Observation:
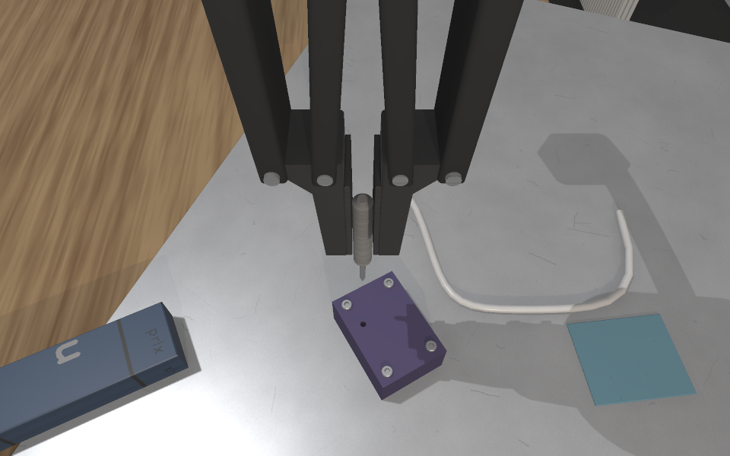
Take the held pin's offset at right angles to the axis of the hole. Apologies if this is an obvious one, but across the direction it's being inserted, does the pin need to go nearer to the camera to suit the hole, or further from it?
nearer
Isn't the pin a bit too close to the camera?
No
